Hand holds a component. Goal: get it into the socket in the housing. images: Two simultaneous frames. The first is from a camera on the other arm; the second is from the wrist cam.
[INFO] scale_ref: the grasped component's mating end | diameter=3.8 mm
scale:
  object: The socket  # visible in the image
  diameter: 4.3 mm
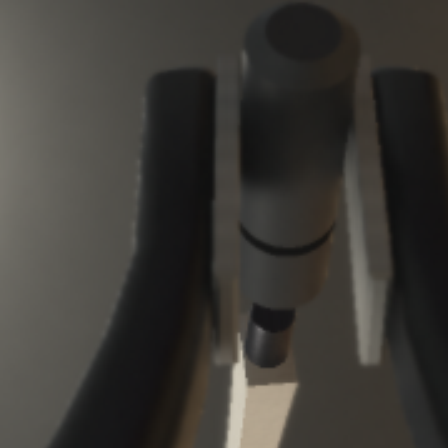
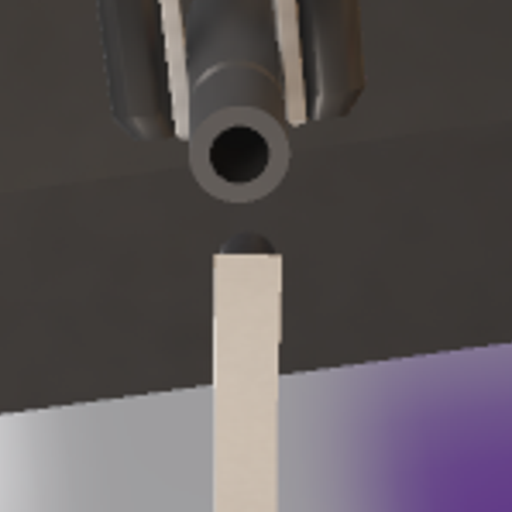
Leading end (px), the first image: (273, 312)
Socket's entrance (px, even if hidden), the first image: (280, 268)
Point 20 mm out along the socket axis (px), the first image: (267, 390)
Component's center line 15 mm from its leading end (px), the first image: (259, 392)
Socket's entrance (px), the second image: (239, 155)
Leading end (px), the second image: (247, 257)
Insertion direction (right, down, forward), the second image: [-0.01, -0.65, 0.76]
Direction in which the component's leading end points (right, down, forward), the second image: [0.02, -0.67, 0.74]
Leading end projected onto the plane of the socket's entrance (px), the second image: (243, 188)
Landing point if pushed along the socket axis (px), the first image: (280, 240)
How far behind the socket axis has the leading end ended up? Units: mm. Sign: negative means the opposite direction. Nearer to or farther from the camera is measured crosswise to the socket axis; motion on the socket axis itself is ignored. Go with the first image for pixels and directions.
2
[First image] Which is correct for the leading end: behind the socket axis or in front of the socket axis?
Behind
